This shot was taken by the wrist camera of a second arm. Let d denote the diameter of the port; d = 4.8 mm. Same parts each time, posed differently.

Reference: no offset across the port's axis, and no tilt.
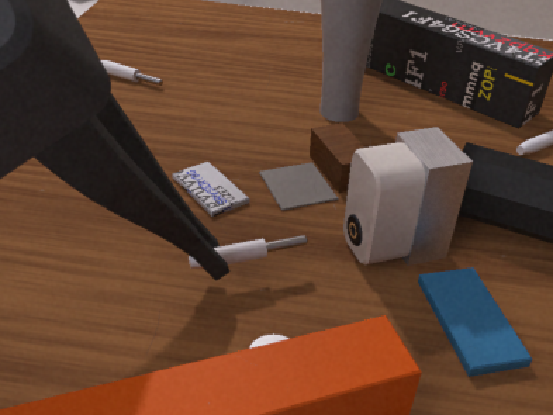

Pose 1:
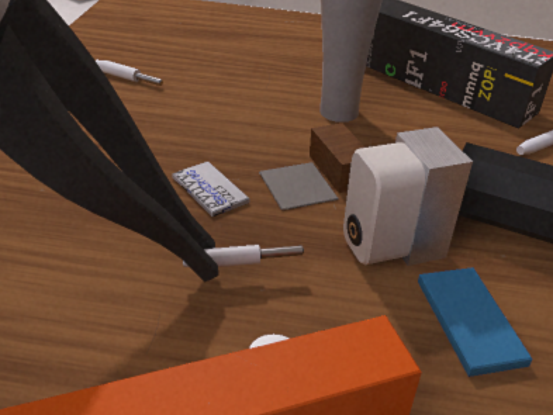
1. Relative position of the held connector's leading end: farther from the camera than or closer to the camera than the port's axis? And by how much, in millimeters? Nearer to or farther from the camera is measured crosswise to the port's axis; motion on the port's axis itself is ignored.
Closer, 1.3 mm

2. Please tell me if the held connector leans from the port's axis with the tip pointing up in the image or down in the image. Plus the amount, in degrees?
Down, 6°
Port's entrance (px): [353, 230]

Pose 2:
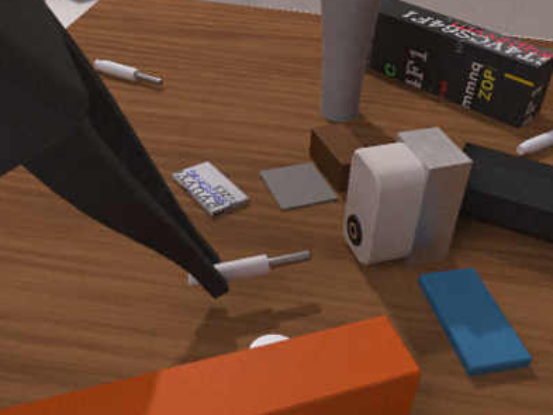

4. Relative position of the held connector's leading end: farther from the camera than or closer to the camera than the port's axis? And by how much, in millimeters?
Closer, 8.3 mm

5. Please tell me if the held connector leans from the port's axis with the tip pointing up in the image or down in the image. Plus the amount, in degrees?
0°
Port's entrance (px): [353, 230]

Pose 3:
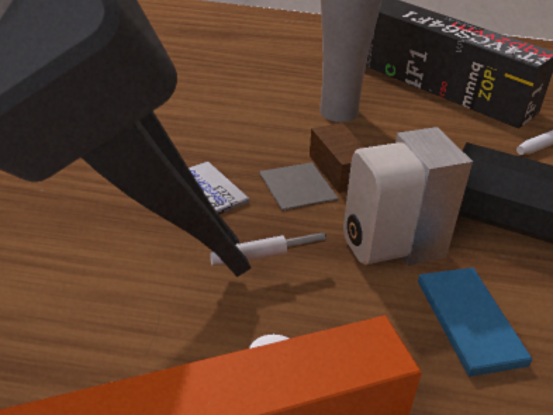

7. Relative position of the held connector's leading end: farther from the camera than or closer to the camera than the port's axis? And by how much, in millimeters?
Farther, 0.2 mm

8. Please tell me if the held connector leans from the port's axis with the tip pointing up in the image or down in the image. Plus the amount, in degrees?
0°
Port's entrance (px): [353, 230]

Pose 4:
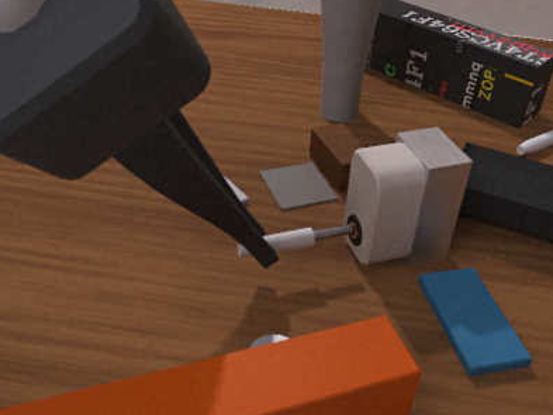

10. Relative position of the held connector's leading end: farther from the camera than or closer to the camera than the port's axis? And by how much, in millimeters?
Closer, 4.2 mm

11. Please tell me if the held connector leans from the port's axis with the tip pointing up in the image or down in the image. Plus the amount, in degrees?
0°
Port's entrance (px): [353, 230]

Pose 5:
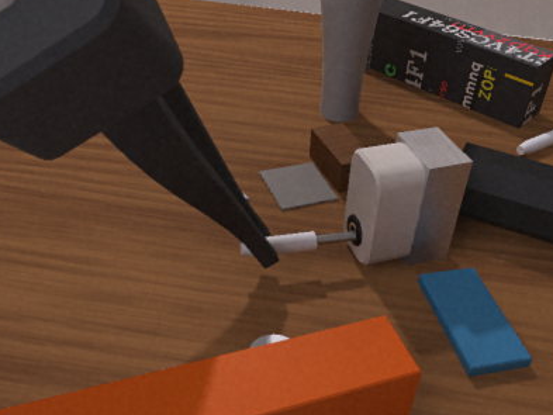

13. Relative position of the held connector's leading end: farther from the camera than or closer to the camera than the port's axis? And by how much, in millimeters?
Closer, 2.9 mm

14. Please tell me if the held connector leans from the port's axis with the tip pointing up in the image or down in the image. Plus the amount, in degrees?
Down, 4°
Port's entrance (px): [353, 230]

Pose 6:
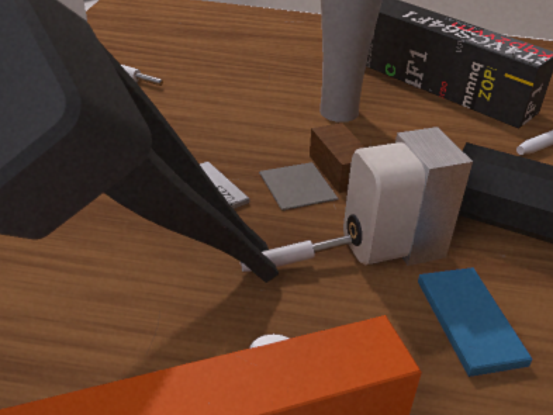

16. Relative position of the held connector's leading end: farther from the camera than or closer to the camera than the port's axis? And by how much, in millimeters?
Farther, 2.8 mm

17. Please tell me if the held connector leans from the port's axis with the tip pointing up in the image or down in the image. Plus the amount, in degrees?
Up, 2°
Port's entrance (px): [353, 230]
